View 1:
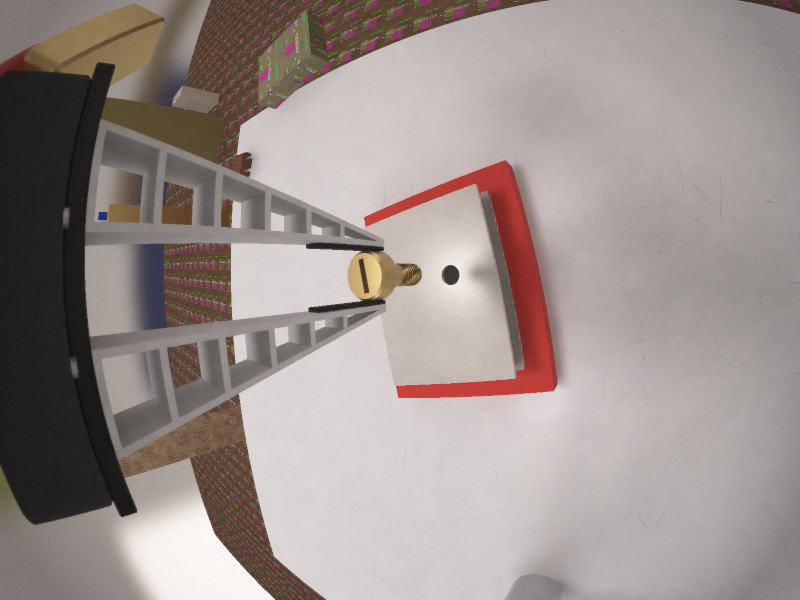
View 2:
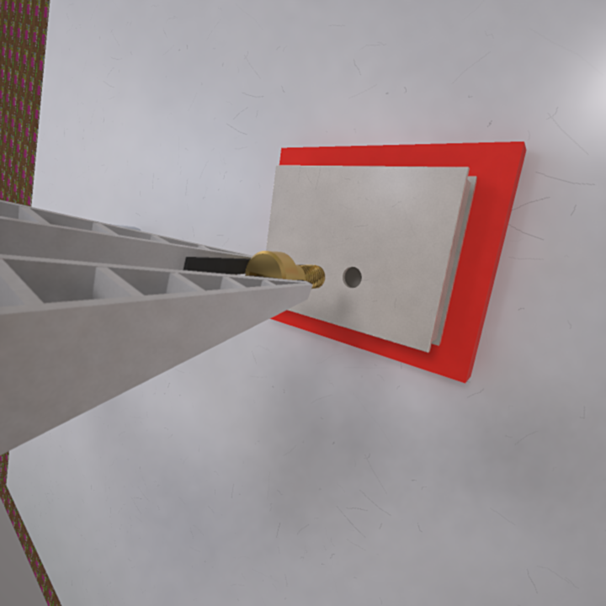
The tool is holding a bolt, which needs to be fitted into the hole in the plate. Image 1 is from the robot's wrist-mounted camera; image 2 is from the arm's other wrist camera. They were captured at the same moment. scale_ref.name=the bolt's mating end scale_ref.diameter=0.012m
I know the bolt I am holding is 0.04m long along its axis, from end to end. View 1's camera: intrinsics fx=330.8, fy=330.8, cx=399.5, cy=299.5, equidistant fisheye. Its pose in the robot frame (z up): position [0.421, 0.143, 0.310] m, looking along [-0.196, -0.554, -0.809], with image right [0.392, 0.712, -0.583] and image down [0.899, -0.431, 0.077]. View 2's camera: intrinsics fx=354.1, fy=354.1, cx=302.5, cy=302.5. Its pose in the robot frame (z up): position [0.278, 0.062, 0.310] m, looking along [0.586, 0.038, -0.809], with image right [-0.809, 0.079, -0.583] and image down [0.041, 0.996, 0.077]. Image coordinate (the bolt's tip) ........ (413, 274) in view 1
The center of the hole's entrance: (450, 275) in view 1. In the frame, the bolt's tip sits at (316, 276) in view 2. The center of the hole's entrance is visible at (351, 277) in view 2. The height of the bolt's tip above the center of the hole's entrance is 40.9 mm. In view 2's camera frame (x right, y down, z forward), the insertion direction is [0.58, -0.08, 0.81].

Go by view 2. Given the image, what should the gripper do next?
Move the bolt 1.1 mm down in the image and 1.4 mm away from the camera. Then slide it straight in.
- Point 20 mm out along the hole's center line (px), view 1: (435, 275)
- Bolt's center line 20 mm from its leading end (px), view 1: (390, 275)
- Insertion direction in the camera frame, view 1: [0.58, -0.08, 0.81]
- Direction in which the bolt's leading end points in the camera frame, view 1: [0.58, -0.08, 0.81]
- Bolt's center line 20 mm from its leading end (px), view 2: (291, 277)
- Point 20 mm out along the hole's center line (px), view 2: (334, 278)
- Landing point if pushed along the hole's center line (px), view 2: (354, 275)
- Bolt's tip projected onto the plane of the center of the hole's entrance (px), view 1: (448, 273)
